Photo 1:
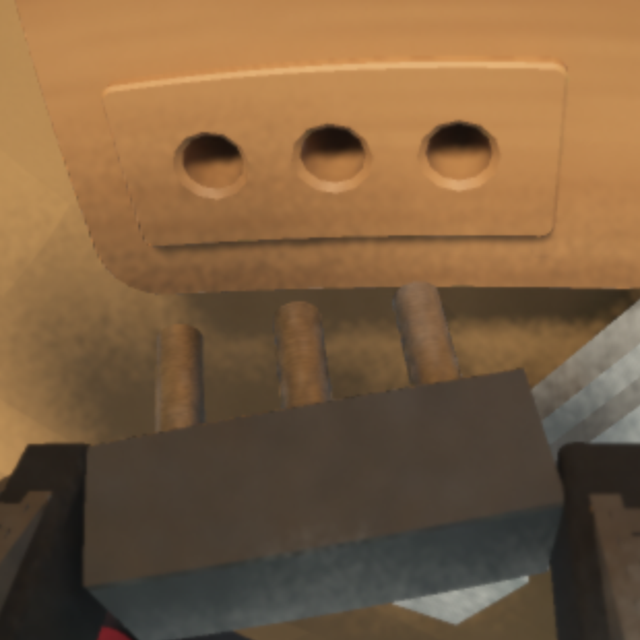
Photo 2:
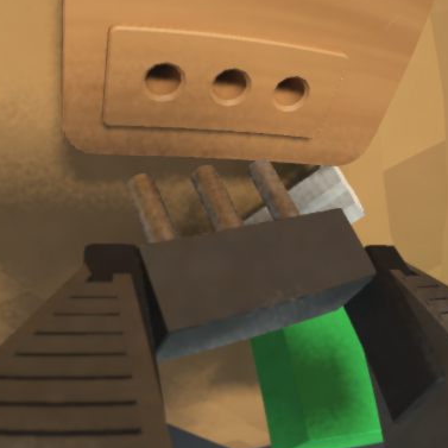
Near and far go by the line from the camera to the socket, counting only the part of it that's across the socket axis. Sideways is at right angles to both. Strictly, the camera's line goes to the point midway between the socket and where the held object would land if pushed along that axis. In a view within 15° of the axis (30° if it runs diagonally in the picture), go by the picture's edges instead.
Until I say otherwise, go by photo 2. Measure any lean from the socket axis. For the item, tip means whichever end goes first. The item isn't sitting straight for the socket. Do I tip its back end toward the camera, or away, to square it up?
Toward
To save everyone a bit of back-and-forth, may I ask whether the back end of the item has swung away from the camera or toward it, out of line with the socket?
Away
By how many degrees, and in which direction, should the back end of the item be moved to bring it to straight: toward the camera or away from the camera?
12°, toward the camera
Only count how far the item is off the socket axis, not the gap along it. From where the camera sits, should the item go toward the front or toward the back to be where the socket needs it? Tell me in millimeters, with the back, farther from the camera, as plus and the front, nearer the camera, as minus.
-9.4 mm
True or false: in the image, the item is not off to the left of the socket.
False
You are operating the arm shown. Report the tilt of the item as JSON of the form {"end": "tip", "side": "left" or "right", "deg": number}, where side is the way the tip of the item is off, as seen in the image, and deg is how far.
{"end": "tip", "side": "left", "deg": 7}
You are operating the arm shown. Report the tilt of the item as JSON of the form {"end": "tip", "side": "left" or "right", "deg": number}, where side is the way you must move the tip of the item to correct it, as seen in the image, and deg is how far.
{"end": "tip", "side": "right", "deg": 7}
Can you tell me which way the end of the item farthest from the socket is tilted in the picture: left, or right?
Right
